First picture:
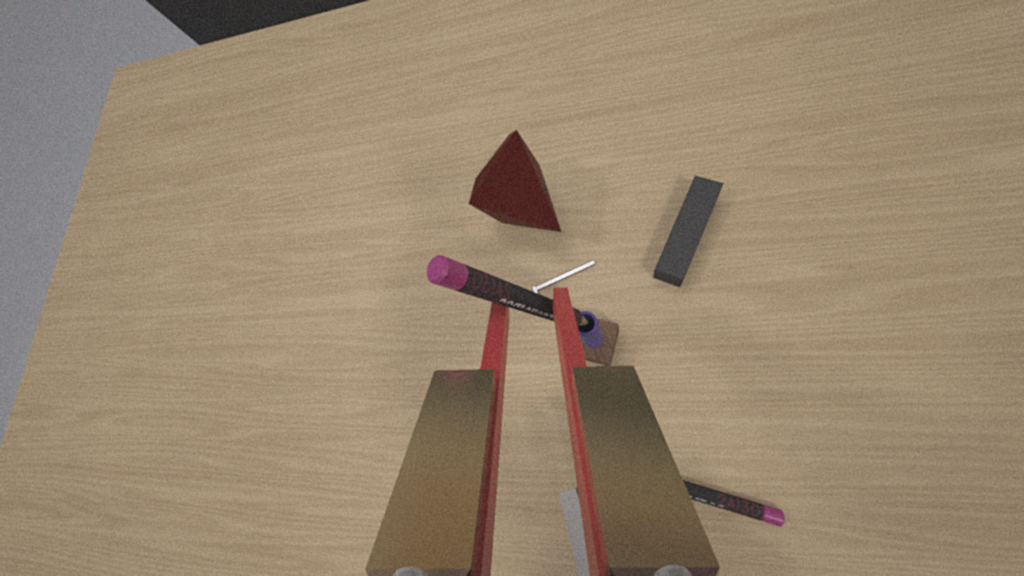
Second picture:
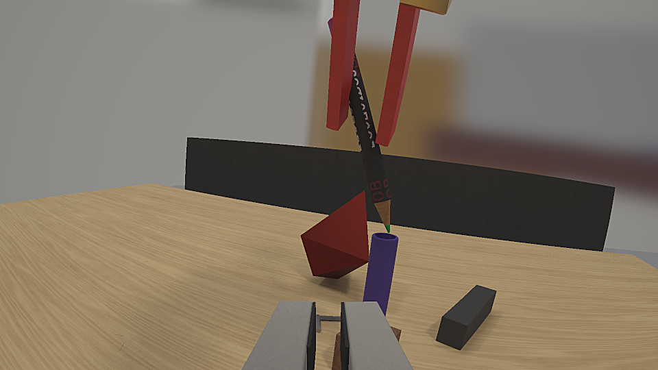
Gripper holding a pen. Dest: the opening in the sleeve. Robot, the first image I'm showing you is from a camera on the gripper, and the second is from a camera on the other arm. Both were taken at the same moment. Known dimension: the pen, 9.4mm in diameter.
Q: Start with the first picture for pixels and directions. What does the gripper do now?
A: Tilt the pen's tail end 19° right, pivoting on its leading end. Move the pen 1 mm left. Then guide it straight in.
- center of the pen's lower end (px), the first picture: (587, 322)
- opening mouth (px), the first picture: (584, 323)
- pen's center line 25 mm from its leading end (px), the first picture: (565, 314)
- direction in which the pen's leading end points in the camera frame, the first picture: [0.56, 0.22, 0.80]
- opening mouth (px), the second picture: (385, 236)
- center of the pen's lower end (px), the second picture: (388, 232)
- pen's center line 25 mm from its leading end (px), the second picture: (377, 182)
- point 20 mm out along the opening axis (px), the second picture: (390, 195)
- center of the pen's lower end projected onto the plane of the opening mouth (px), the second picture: (388, 236)
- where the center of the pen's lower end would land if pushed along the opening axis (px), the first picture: (587, 323)

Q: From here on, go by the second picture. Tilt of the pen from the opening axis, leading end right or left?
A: right

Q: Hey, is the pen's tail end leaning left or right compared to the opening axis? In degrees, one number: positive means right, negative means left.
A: -19
